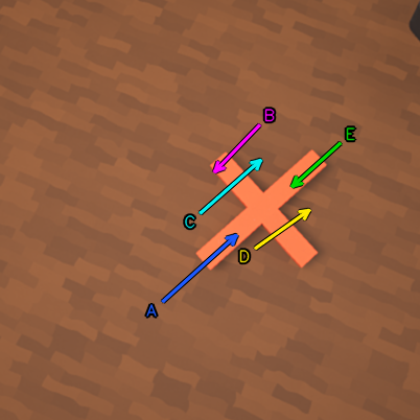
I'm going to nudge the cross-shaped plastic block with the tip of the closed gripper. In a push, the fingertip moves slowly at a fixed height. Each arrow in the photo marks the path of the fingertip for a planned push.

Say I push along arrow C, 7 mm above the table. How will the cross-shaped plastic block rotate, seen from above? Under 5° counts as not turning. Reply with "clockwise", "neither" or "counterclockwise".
clockwise
